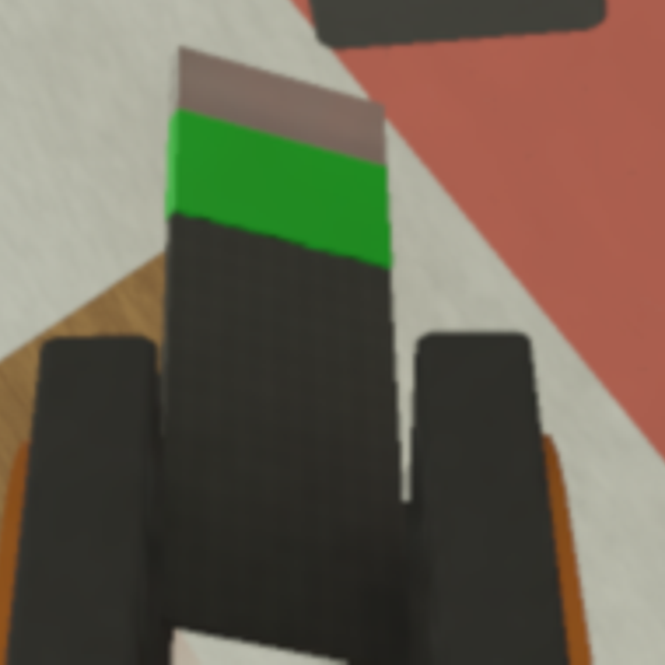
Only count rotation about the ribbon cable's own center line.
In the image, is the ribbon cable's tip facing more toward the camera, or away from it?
away
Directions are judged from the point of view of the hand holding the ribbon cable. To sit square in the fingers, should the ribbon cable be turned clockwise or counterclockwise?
counterclockwise
